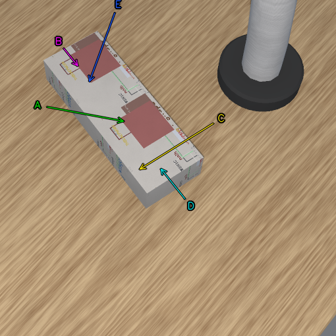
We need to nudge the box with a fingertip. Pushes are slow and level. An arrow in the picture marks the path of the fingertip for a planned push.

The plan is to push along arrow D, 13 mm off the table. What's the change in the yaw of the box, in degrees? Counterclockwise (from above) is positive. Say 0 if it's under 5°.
0
